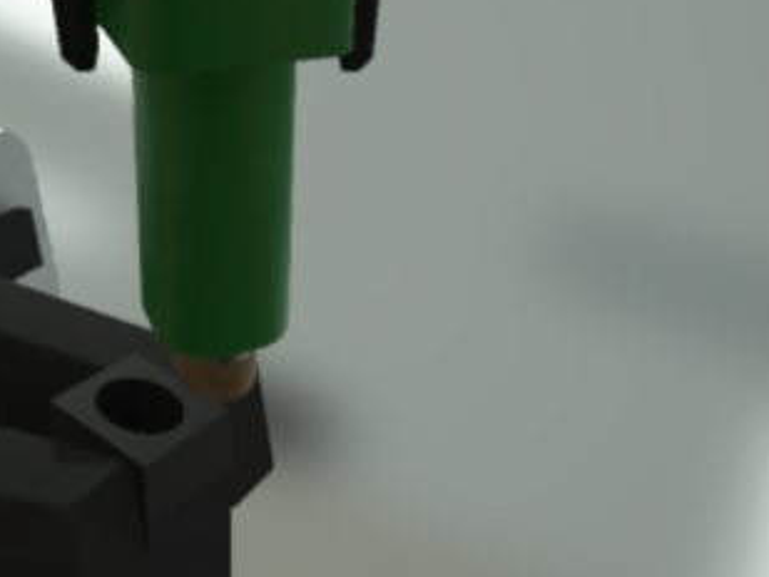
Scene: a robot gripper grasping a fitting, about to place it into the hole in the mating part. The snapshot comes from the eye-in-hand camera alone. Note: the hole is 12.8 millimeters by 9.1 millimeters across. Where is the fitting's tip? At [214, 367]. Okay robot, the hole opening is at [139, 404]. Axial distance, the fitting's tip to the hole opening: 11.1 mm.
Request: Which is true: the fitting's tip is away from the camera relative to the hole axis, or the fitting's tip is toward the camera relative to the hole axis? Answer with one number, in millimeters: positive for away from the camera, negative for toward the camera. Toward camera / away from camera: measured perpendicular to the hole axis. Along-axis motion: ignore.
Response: -8.9
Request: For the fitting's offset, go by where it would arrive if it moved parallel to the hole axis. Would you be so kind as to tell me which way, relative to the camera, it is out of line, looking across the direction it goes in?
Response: Toward the camera
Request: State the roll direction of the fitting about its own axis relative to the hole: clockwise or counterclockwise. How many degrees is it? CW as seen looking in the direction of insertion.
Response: clockwise, 27°
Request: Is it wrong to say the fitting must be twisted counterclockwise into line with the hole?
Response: No
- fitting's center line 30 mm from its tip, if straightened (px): [208, 108]
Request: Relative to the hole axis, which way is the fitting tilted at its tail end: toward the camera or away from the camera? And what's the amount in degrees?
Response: toward, 1°
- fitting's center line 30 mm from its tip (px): [212, 110]
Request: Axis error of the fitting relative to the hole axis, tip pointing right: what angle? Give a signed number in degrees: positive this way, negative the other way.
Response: -1
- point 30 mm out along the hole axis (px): [126, 178]
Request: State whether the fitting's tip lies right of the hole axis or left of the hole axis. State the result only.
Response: right
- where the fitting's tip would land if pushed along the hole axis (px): [215, 449]
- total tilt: 1°
